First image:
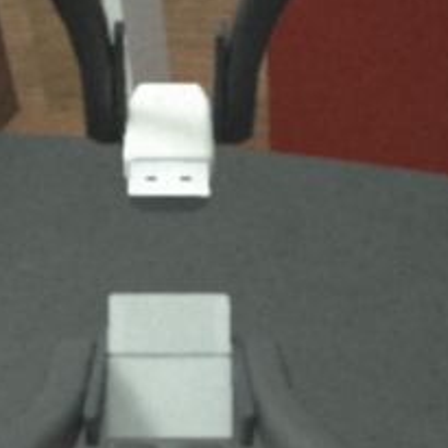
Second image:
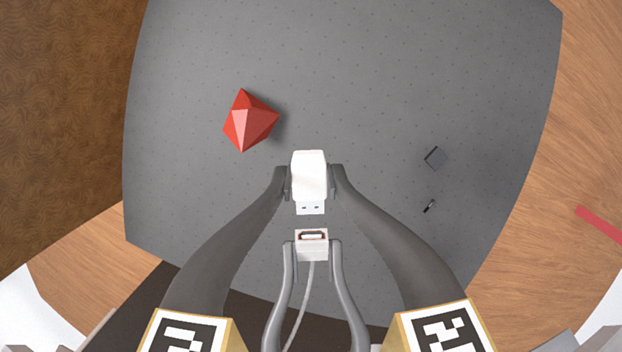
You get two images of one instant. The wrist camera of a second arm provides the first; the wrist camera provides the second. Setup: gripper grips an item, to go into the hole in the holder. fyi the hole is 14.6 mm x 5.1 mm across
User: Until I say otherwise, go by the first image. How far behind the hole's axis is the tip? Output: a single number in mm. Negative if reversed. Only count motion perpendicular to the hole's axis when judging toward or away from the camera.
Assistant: 1.6
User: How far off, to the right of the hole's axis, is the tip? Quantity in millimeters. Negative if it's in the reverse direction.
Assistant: -0.1
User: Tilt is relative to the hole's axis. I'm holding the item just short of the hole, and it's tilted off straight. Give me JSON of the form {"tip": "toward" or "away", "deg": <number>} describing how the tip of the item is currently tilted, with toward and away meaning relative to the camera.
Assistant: {"tip": "toward", "deg": 18}
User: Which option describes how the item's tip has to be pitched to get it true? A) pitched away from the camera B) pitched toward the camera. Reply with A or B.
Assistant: A
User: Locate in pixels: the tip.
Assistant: x=168, y=203
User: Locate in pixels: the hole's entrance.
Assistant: x=169, y=304
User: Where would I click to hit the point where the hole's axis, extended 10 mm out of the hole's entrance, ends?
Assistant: x=169, y=249
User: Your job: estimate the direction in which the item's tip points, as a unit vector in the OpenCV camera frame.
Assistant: [-0.01, 0.83, -0.56]
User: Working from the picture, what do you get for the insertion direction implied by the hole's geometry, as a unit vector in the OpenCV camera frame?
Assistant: [0.00, 0.96, -0.28]
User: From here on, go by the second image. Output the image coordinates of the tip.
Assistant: x=310, y=212
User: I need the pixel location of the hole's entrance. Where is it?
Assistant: x=311, y=235
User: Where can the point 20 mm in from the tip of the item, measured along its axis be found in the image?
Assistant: x=309, y=177
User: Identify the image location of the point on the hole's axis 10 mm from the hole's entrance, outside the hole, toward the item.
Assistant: x=311, y=225
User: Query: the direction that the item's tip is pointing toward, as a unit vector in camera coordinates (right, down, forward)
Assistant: [0.04, 0.90, 0.43]
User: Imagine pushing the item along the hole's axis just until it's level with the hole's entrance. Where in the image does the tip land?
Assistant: x=311, y=232
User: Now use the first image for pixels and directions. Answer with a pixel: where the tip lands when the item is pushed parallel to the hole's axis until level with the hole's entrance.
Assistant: x=168, y=307
